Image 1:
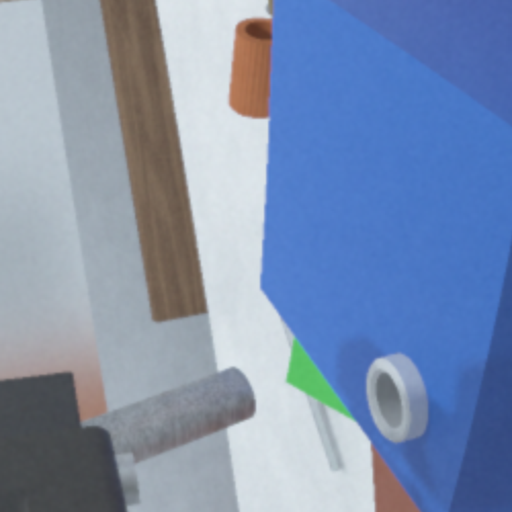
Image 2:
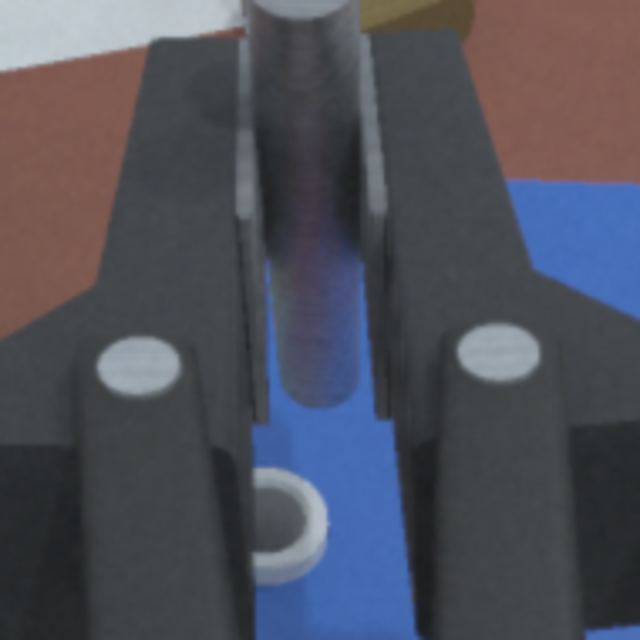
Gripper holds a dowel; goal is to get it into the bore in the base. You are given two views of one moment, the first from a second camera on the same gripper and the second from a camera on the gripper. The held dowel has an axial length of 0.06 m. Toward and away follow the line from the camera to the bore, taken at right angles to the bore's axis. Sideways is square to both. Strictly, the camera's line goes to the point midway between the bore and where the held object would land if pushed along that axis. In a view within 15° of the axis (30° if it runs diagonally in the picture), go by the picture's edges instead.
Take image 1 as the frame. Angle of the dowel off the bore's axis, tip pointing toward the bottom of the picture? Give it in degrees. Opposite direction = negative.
-8
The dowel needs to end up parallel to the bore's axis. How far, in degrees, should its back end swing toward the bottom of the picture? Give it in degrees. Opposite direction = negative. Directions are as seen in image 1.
-8
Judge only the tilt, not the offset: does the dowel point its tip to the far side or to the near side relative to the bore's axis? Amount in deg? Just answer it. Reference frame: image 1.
far side, 7°
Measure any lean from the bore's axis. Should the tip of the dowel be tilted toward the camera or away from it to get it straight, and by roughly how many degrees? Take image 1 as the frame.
Toward the camera, 7°
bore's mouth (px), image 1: [385, 401]
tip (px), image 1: [240, 392]
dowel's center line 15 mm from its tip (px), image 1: [143, 430]
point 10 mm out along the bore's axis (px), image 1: [323, 418]
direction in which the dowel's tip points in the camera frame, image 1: [0.90, -0.22, 0.38]
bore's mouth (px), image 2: [264, 516]
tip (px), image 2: [319, 373]
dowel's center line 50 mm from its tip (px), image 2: [304, 65]
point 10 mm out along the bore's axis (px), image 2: [261, 464]
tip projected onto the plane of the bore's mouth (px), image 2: [319, 491]
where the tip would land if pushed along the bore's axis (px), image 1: [378, 358]
